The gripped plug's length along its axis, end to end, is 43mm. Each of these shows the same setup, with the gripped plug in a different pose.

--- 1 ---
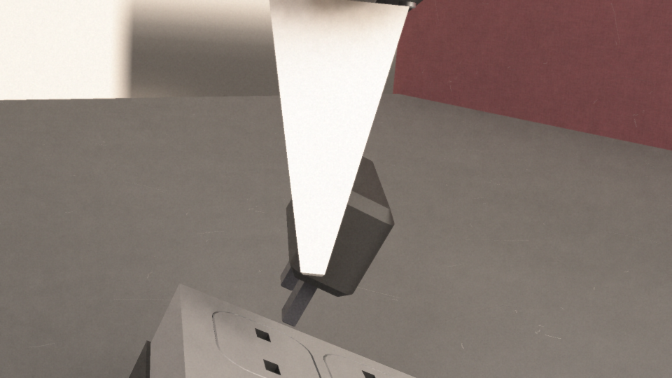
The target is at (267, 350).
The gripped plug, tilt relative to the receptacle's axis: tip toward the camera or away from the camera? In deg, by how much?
away, 8°

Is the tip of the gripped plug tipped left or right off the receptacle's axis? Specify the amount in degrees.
left, 3°

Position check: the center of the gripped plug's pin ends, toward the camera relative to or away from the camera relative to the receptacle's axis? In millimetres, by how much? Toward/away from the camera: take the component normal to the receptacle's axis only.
away, 5.9 mm

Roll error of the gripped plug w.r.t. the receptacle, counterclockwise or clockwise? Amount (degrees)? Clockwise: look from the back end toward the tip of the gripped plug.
clockwise, 3°
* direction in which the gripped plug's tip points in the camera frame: [-0.48, 0.84, 0.26]

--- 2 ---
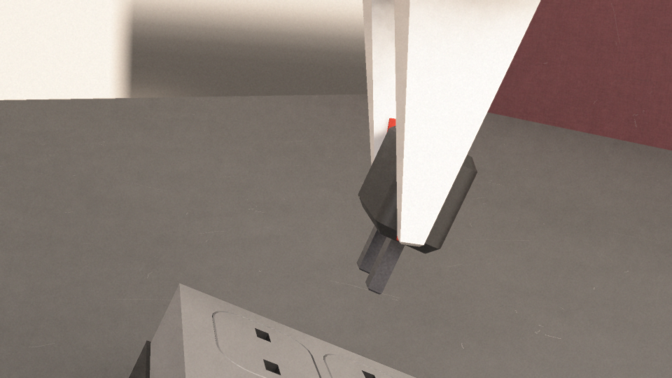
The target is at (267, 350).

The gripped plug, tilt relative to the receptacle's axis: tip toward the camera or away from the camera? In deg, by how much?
toward, 1°

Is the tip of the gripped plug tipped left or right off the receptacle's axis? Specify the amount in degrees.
right, 2°

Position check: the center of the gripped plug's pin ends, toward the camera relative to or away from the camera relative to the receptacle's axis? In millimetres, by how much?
away, 4.2 mm

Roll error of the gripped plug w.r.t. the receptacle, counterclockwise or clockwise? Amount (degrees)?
clockwise, 8°
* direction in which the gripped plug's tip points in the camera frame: [-0.42, 0.90, 0.11]

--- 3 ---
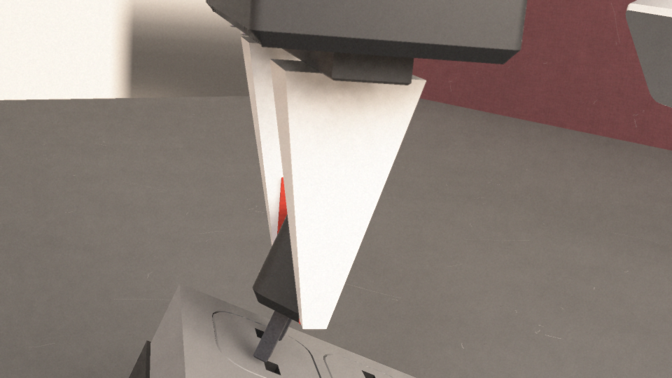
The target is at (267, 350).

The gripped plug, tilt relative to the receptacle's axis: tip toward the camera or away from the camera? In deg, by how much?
0°

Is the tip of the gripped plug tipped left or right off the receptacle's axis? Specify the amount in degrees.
right, 1°

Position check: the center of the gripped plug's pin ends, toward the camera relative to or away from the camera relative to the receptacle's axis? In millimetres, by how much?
0.0 mm

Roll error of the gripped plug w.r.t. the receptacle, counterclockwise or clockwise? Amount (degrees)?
clockwise, 20°
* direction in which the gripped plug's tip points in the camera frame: [-0.43, 0.89, 0.13]

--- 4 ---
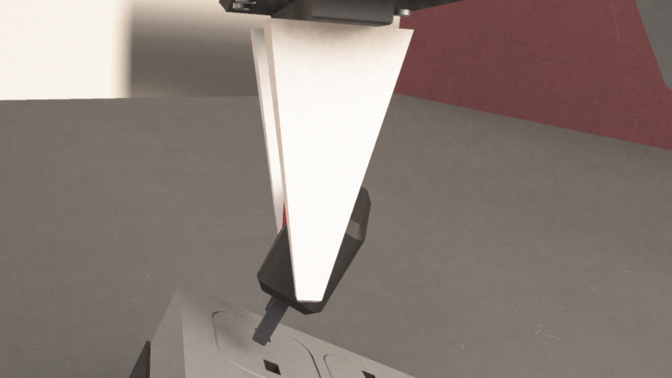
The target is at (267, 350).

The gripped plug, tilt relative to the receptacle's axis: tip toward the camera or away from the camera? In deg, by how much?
away, 6°

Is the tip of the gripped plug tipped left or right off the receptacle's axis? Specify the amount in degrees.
left, 4°

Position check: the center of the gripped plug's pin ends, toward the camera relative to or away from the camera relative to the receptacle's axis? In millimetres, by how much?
toward, 1.1 mm

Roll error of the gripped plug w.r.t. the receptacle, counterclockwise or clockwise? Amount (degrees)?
clockwise, 14°
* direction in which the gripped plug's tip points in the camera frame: [-0.49, 0.84, 0.22]

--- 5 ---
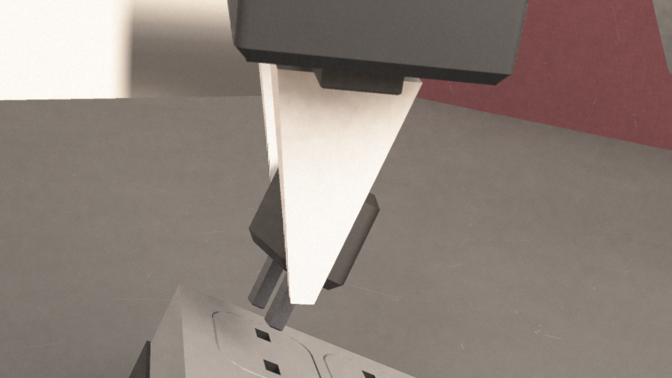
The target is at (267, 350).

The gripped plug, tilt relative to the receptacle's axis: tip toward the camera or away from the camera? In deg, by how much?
toward, 8°

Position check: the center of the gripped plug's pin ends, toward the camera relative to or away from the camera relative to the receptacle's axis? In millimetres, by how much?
toward, 0.6 mm

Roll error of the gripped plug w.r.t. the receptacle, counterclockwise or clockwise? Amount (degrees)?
counterclockwise, 3°
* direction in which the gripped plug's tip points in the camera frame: [-0.44, 0.90, -0.01]

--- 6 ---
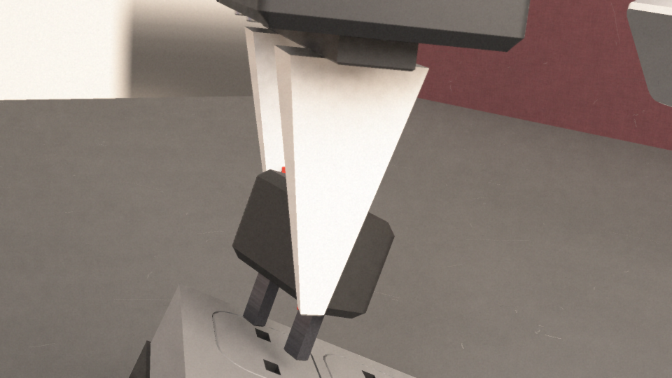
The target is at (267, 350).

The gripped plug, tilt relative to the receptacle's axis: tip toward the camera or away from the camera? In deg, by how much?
toward, 1°

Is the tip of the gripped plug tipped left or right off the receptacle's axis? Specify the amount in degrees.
right, 6°

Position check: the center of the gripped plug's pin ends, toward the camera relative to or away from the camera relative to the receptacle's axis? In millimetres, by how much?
0.0 mm

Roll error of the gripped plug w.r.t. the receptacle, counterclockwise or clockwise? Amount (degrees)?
counterclockwise, 25°
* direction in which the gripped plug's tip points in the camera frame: [-0.34, 0.93, 0.10]

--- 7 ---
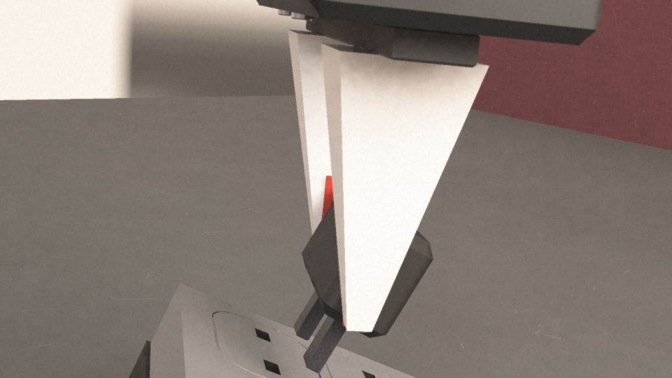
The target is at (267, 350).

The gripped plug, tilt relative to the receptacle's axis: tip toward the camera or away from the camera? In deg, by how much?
toward, 2°

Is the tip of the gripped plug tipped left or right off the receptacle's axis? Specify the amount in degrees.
left, 4°

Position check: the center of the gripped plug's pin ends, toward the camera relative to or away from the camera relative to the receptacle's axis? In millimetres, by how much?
toward, 11.7 mm

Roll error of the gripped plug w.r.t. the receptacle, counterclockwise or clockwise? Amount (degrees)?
clockwise, 3°
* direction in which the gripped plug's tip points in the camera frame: [-0.51, 0.85, 0.10]

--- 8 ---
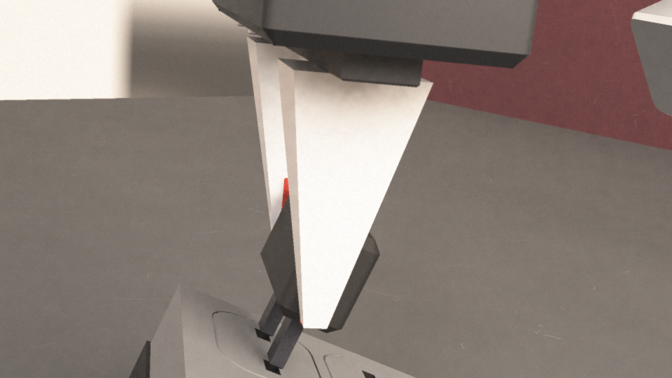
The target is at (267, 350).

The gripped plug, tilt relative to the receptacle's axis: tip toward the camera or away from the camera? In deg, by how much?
0°

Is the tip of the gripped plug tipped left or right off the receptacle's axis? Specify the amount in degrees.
0°

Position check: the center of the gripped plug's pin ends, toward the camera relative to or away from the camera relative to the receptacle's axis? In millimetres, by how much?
0.0 mm

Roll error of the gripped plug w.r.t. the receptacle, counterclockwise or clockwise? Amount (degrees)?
0°
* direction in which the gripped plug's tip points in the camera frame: [-0.44, 0.89, 0.13]
